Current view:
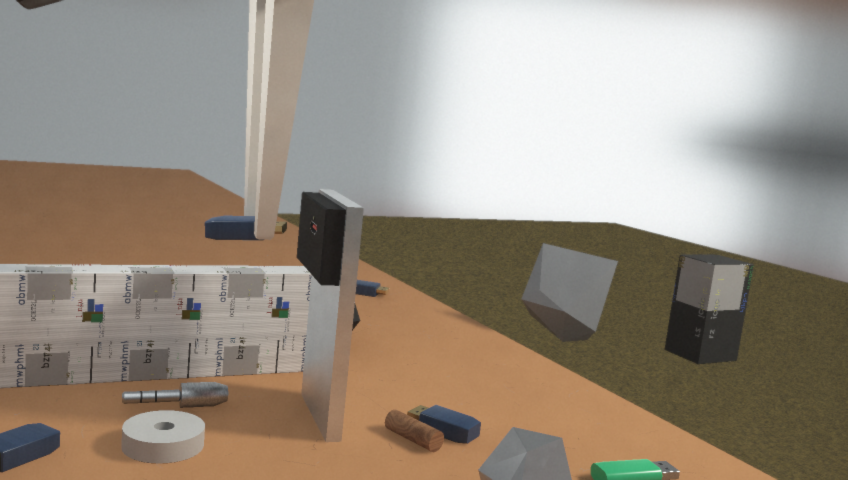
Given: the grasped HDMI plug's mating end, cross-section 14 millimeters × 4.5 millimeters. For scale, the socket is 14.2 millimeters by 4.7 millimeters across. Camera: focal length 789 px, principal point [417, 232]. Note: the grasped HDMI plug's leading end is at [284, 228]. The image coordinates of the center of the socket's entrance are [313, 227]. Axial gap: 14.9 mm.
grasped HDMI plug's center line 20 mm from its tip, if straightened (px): [245, 226]
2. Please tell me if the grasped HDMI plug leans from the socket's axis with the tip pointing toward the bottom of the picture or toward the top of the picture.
up
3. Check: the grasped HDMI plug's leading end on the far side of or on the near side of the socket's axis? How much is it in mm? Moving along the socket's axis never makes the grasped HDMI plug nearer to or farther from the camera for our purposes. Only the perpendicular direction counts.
Can't tell exactly from this view: somewhere between 7.0 mm to the near side and 3.0 mm to the far side. I'd look again from closer, or from another side.
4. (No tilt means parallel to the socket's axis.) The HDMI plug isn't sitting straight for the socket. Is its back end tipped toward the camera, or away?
Away
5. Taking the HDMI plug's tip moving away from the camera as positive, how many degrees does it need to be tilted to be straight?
21°
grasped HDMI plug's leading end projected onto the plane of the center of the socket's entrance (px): [313, 229]
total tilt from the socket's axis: 21°
